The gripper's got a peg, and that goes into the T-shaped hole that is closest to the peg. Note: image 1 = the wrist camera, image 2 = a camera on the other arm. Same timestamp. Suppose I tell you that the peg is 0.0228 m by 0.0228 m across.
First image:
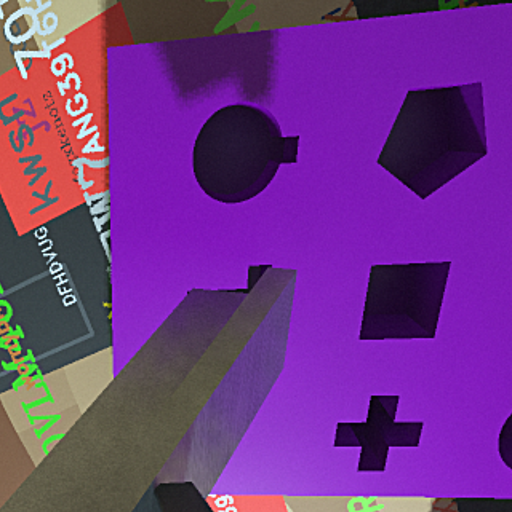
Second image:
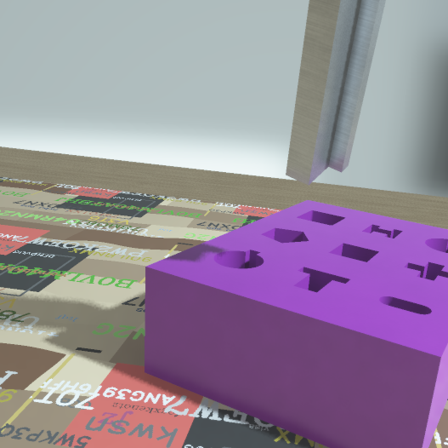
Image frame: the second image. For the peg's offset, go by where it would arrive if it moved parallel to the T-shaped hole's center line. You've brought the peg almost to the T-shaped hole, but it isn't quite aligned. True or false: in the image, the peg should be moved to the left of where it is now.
False

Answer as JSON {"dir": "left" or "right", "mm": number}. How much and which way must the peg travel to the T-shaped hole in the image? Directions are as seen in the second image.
{"dir": "right", "mm": 7.5}

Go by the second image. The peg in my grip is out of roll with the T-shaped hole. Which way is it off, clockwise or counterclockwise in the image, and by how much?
Clockwise, by 2°.

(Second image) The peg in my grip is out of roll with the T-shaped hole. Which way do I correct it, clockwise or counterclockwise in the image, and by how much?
Counterclockwise, by 2°.

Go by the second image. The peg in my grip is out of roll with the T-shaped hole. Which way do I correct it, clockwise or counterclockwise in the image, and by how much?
Counterclockwise, by 2°.

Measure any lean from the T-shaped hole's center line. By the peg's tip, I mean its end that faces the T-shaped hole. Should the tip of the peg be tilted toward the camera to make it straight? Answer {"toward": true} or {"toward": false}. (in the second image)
{"toward": true}

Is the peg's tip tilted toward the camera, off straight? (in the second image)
No.

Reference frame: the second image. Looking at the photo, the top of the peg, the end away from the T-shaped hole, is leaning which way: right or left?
right

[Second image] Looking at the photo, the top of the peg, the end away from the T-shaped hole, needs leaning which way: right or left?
left

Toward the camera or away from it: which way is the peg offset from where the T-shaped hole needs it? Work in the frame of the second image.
Away

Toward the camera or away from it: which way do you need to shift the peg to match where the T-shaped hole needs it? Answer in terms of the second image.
Toward
